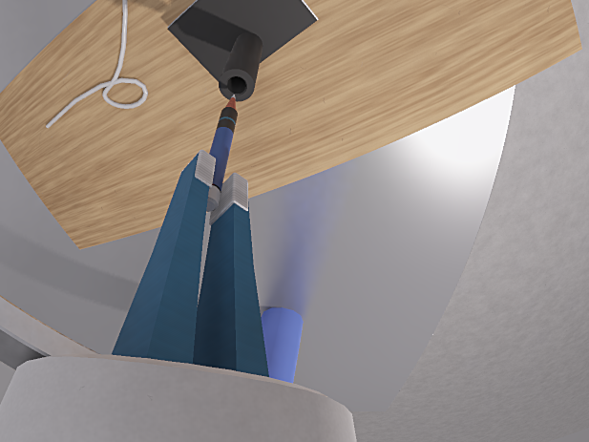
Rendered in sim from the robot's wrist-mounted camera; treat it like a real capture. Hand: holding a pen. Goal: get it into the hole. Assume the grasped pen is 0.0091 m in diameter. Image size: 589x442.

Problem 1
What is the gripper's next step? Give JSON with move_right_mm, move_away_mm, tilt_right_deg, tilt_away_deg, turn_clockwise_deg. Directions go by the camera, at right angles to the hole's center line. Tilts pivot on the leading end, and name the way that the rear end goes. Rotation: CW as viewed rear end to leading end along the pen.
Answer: {"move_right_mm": -0.3, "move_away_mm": -3.4, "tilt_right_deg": -1, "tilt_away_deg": -3, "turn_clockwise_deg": 0}

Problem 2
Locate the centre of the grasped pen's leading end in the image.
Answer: [234, 94]

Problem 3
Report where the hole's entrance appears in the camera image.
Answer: [236, 85]

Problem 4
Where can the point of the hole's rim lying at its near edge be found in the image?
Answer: [238, 77]

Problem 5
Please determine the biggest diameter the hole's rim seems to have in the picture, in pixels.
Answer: 19 px

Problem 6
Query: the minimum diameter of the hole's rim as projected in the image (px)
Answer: 17 px

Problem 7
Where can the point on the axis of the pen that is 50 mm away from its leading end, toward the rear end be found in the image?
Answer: [220, 148]

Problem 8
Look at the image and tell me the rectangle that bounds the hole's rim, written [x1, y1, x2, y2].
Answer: [226, 77, 245, 94]

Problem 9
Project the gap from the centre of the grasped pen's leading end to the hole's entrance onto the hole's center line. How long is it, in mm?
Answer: 5.4 mm

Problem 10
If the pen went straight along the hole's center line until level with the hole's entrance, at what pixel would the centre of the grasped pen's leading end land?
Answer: [235, 90]
